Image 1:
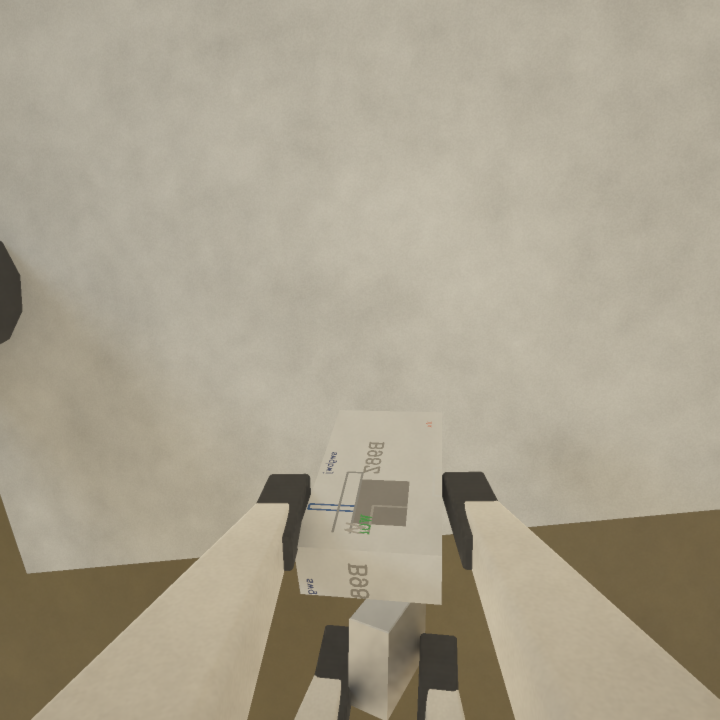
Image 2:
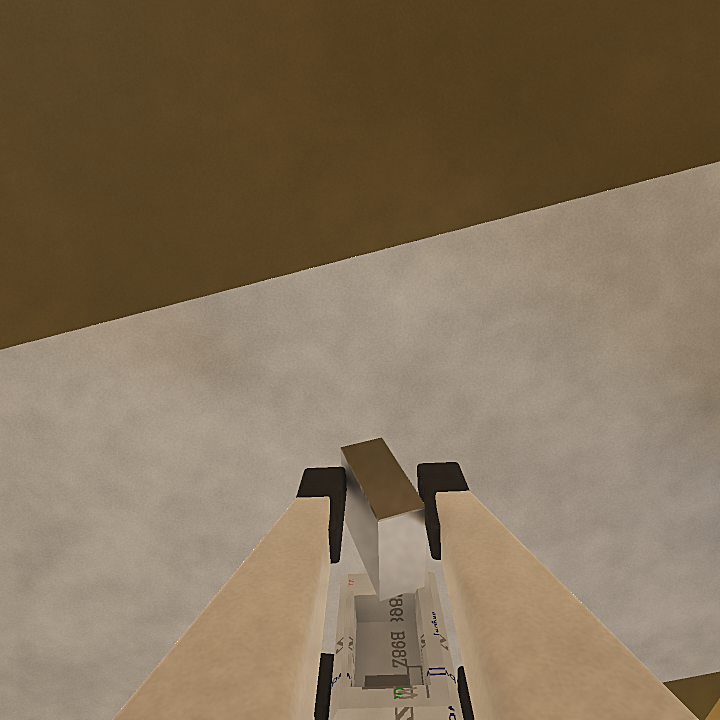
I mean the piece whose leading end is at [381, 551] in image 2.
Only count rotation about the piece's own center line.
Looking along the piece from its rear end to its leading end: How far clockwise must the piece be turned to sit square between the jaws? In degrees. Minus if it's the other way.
19
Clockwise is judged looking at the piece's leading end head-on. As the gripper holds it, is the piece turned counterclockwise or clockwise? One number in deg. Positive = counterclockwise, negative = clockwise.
-19
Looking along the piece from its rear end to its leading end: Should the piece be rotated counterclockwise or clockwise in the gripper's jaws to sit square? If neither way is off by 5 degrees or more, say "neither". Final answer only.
Clockwise
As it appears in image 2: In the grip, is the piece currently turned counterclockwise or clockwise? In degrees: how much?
Counterclockwise, 19 degrees
